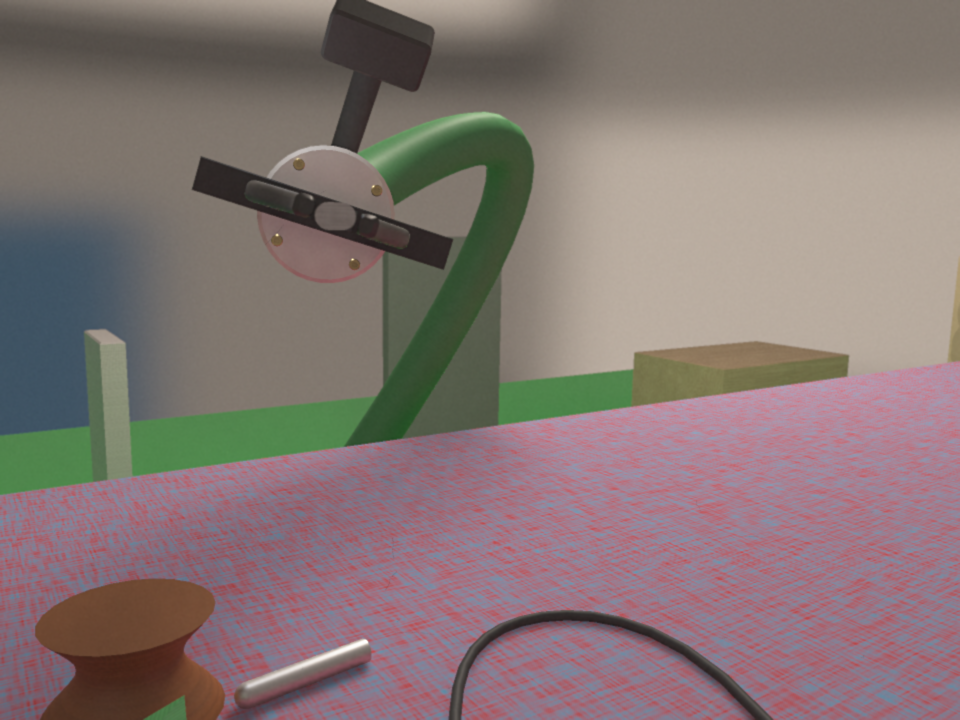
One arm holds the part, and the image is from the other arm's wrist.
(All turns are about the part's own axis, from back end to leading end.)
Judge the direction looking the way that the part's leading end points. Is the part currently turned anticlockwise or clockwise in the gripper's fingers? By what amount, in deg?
17 degrees clockwise
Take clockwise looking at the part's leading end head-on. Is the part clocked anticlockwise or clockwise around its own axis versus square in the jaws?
anticlockwise
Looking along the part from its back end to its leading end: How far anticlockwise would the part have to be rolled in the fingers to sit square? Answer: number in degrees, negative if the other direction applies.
17
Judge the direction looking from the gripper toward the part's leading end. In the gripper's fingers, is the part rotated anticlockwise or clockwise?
clockwise
